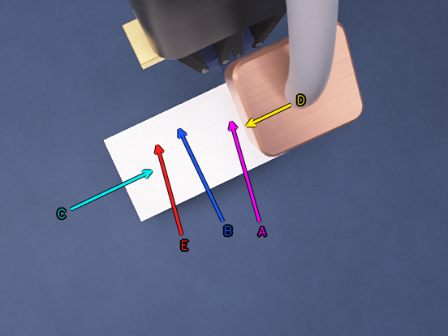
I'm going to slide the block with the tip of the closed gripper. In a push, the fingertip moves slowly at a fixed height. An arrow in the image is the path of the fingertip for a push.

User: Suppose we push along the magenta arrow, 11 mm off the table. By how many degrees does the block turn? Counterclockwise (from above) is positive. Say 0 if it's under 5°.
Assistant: 27
